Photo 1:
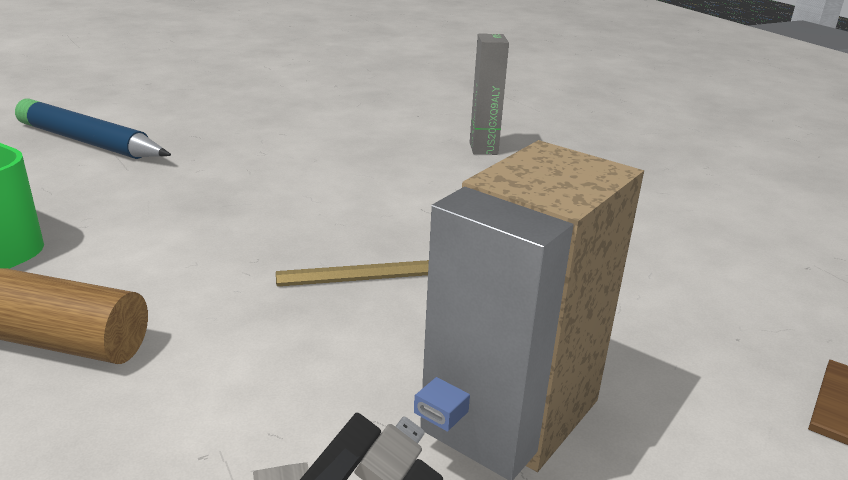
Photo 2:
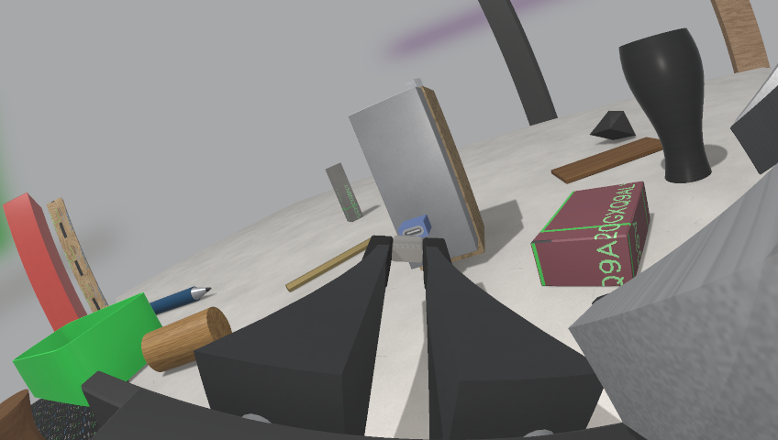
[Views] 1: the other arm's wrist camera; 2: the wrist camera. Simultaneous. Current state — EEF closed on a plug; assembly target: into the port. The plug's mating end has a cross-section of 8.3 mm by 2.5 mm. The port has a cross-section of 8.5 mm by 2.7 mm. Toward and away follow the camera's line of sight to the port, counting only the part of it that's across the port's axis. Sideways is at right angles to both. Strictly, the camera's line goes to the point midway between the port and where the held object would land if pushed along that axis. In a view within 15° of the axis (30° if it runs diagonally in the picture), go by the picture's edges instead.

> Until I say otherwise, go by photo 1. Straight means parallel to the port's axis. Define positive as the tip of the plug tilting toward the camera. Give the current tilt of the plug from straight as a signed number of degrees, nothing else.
-6.5
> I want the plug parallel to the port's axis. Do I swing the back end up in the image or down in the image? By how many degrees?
up, 9.6 degrees
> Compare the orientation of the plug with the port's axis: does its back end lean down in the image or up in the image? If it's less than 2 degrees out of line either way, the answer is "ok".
down
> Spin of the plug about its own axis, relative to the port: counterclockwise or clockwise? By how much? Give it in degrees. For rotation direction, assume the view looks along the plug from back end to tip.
clockwise, 23.6 degrees
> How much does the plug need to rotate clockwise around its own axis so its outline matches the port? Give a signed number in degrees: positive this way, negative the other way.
-23.6
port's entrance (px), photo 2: (413, 232)
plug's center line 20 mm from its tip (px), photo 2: (407, 251)
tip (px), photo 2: (408, 237)
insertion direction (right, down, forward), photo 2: [0.25, -0.30, 0.92]
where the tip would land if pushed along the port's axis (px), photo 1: (429, 410)
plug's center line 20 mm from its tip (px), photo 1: (381, 469)
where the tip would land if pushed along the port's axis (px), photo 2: (411, 231)
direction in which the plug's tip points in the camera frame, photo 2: [0.06, -0.23, 0.97]
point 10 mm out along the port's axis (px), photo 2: (408, 239)
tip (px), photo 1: (413, 425)
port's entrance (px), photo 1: (431, 413)
